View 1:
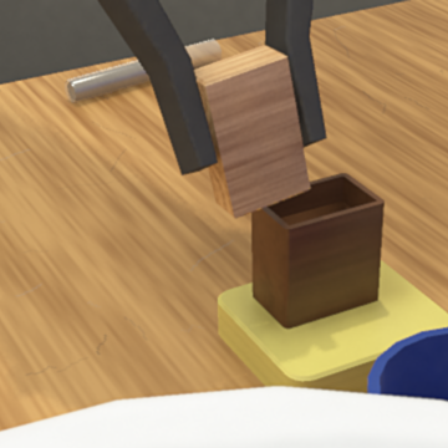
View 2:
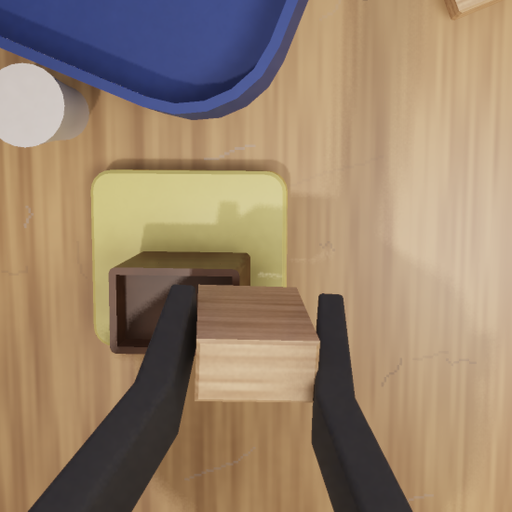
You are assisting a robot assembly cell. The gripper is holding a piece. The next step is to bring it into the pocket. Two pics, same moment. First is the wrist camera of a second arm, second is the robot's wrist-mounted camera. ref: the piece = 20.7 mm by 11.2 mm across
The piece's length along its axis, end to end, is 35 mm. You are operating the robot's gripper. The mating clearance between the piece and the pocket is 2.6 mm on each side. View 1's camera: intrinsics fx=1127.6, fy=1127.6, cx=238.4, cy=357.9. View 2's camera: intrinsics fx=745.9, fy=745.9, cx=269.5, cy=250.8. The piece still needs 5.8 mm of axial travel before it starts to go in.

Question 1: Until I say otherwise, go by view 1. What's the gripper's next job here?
Swing the piece's back end 10.0° right, pivoting on its tip. Turn it 2.5° counterclockwise, as seen from its back end. Shift the piece 13 mm right and 10 mm away from the camera. Then slide it straight in.
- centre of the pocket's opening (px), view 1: (317, 199)
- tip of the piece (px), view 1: (263, 197)
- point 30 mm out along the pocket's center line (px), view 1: (319, 87)
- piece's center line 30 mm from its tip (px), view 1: (239, 81)
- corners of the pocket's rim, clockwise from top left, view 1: (257, 198), (343, 175), (377, 200), (289, 225)
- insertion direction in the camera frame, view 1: [0.02, 0.81, 0.58]
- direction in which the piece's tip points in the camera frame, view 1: [0.19, 0.81, 0.55]
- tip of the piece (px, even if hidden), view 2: (246, 310)
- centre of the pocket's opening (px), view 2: (174, 312)
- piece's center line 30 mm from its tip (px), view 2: (255, 362)
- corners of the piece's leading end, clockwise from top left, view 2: (201, 286), (293, 289), (290, 333), (199, 331)
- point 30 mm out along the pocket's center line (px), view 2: (143, 345)
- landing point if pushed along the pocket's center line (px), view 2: (248, 305)
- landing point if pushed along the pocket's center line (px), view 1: (263, 218)
